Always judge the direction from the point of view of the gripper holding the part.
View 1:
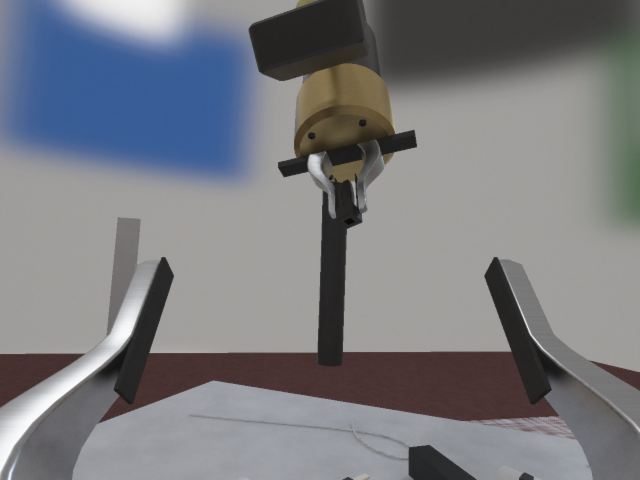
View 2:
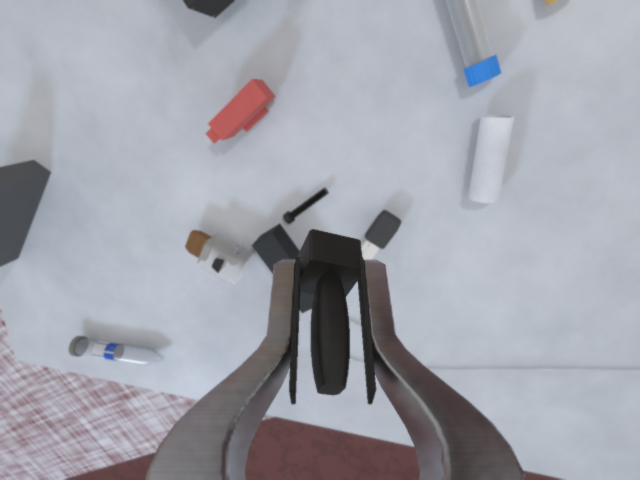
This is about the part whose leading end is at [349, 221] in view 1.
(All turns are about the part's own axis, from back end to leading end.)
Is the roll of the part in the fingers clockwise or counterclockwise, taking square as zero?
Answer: clockwise
